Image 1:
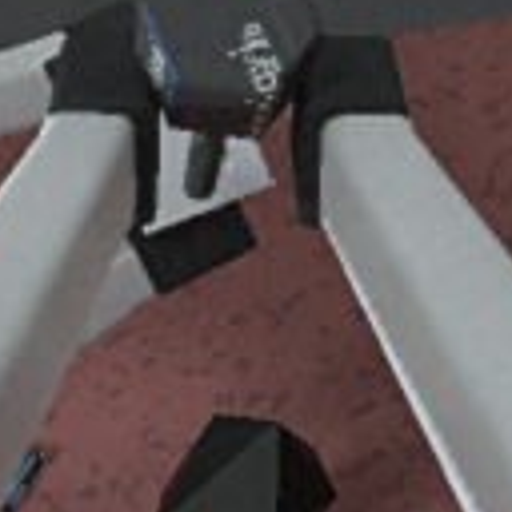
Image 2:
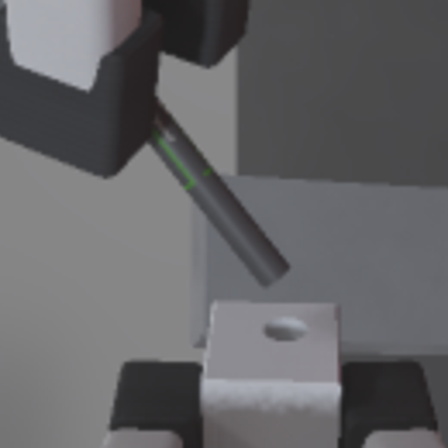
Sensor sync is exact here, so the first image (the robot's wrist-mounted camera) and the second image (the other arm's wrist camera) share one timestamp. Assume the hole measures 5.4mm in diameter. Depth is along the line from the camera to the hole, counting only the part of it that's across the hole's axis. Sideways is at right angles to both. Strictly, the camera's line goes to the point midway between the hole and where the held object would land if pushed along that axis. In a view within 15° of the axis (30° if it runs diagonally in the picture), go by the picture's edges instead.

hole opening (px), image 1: (211, 161)
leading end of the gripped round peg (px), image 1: (199, 185)
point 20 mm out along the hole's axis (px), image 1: (236, 216)
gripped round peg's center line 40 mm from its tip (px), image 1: (224, 56)
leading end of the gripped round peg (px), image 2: (276, 276)
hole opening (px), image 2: (285, 329)
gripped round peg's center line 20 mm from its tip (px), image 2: (170, 142)
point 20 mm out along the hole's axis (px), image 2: (286, 181)
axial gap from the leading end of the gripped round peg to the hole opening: 8.9 mm
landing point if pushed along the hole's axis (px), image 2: (276, 341)
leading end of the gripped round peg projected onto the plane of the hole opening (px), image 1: (189, 162)
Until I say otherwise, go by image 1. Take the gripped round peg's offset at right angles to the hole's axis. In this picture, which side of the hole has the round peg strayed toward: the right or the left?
It has strayed toward the left.
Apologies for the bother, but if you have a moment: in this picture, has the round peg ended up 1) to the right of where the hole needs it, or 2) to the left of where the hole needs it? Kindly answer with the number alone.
2
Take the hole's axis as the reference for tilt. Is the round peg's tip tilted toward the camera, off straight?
No.
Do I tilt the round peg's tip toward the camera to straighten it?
Yes.
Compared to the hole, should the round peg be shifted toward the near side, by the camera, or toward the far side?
Toward the far side, 1.1 mm.
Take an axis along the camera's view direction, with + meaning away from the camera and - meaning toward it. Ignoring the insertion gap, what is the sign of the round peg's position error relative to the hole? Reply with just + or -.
-
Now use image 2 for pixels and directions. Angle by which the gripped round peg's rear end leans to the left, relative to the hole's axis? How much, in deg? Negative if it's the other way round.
38
